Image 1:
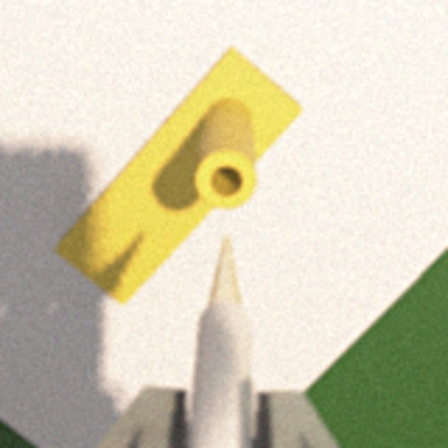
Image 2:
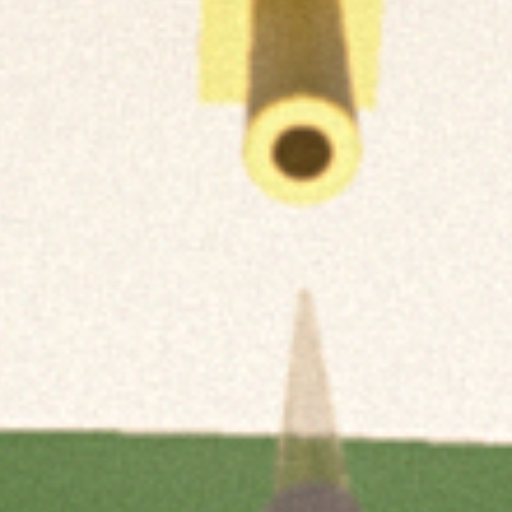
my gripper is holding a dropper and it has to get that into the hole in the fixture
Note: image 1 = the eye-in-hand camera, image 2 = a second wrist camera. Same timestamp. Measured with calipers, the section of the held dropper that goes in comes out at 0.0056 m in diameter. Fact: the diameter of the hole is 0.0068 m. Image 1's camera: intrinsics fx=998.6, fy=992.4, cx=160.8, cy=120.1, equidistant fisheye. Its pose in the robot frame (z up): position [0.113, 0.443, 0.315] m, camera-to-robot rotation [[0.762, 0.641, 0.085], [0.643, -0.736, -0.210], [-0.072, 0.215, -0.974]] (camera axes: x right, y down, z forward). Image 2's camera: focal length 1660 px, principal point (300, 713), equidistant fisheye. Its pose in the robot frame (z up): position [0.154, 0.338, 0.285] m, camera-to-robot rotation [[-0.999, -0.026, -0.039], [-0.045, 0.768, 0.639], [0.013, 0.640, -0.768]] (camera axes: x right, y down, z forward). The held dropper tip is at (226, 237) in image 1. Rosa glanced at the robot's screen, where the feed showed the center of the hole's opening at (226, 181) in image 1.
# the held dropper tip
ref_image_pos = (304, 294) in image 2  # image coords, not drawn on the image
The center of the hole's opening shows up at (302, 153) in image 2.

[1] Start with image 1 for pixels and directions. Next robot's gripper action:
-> It's lined up and straight, so guide it straight in.
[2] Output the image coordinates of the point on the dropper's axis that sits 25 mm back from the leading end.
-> (225, 292)
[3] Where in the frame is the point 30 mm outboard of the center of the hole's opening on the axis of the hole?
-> (225, 228)
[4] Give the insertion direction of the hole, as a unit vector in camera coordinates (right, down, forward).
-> [0.07, -0.21, 0.97]
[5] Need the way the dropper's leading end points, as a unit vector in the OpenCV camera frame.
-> [0.07, -0.21, 0.97]
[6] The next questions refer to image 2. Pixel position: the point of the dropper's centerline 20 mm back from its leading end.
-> (308, 406)
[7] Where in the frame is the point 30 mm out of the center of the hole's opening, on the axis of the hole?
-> (307, 270)
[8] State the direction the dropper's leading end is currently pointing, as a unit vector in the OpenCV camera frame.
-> [-0.01, -0.64, 0.77]
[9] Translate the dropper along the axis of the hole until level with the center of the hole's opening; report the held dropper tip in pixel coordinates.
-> (299, 154)
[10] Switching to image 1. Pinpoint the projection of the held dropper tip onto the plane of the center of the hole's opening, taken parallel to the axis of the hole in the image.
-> (228, 181)
